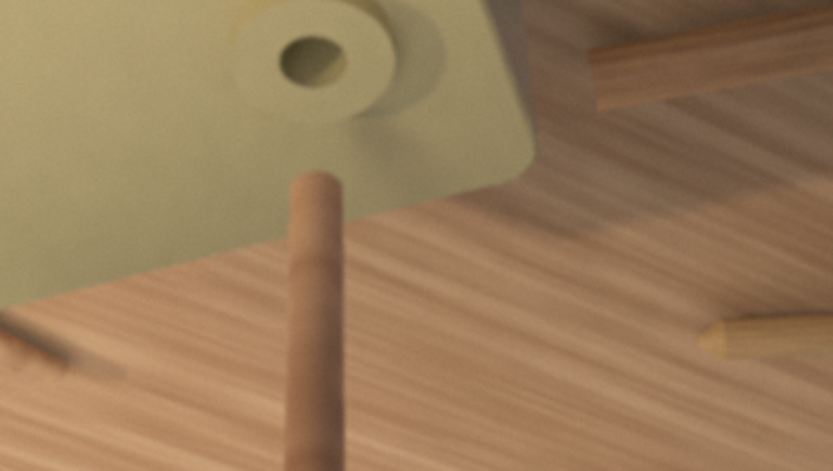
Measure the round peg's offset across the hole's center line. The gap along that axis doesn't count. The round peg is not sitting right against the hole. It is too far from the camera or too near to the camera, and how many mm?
Too far from the camera, by 2.5 mm.
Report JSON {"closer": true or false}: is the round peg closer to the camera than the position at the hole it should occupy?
{"closer": false}
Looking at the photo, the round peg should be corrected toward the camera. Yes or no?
Yes
